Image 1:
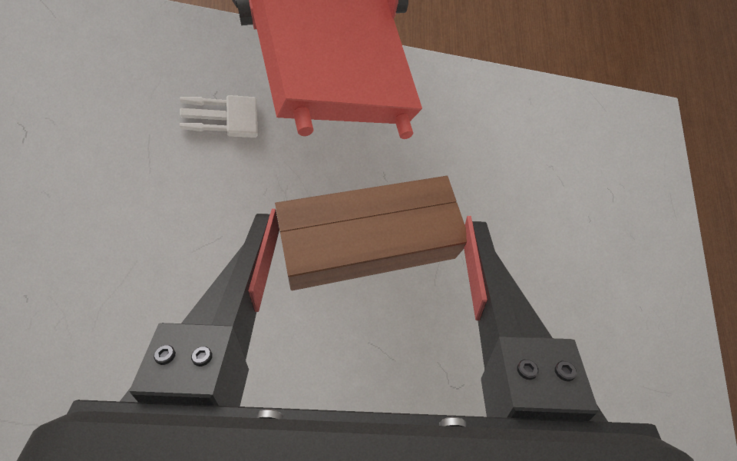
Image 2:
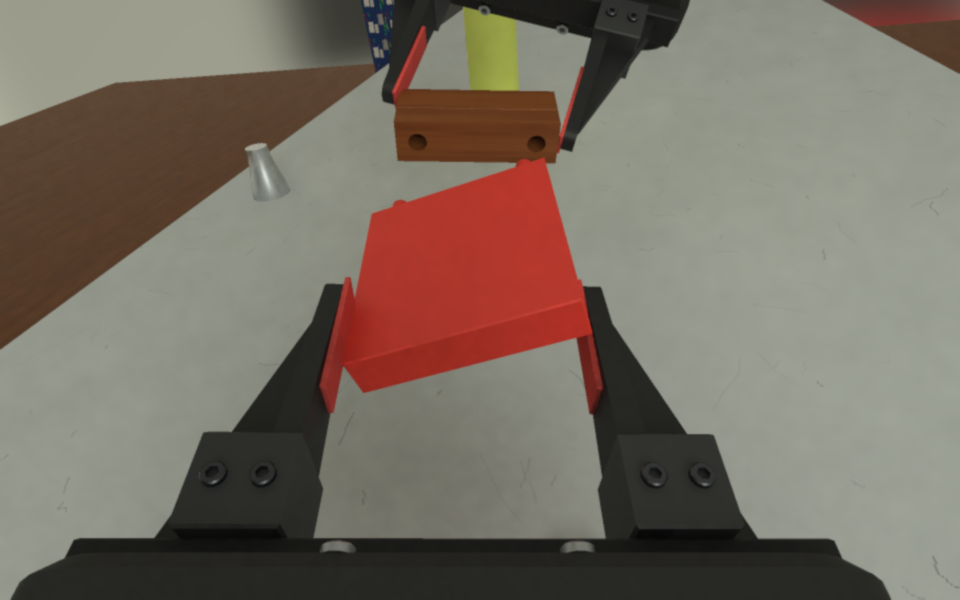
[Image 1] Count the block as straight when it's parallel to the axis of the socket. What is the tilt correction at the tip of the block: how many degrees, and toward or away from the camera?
6° toward the camera
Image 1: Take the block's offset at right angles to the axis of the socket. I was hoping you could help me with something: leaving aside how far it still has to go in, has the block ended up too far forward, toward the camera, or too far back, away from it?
back
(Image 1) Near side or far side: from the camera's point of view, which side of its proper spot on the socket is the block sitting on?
Far side
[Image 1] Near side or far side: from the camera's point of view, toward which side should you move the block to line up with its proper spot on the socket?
Near side
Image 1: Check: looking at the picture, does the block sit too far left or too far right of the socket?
Too far right
